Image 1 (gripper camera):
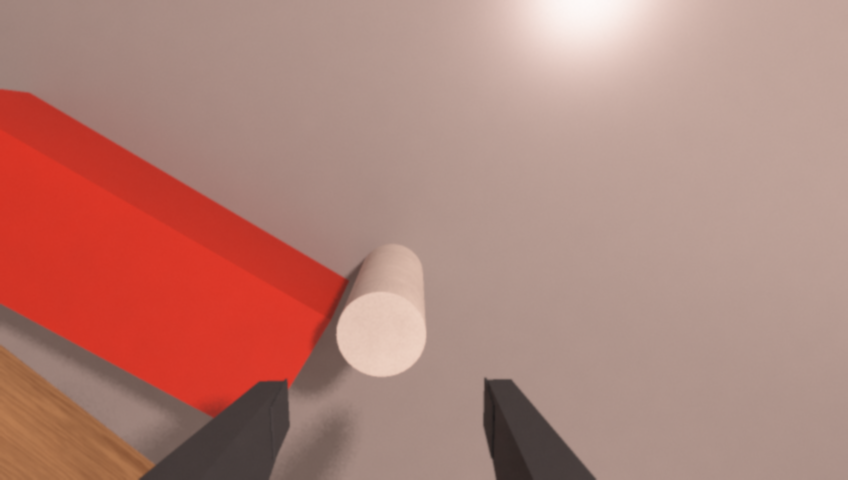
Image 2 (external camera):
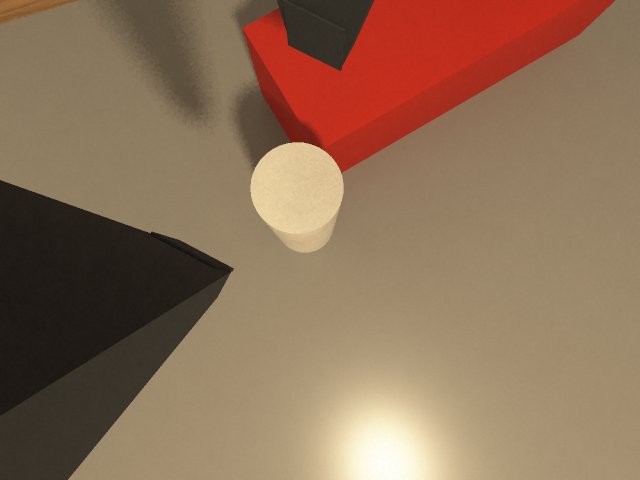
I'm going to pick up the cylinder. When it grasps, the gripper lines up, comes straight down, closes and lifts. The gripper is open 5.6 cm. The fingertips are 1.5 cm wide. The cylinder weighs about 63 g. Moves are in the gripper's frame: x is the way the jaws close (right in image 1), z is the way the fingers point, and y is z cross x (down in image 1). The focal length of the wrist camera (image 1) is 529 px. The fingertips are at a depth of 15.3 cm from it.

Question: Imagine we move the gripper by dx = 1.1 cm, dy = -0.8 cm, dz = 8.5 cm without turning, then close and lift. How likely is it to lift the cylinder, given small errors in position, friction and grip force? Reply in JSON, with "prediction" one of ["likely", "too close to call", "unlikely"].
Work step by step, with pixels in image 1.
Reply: Open fingertips: [357, 291] and [484, 291]
Their height above the table: 4.2 cm
Way in: a finger hits the cylinder at [344, 347].
Answer: {"prediction": "unlikely"}

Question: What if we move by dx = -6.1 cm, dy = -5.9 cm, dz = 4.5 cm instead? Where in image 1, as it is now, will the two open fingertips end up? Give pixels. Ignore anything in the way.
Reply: [137, 184] and [298, 184]

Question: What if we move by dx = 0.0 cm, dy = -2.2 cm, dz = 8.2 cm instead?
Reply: [331, 263] and [460, 262]

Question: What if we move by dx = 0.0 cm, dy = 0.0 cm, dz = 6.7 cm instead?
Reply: [327, 323] and [463, 322]
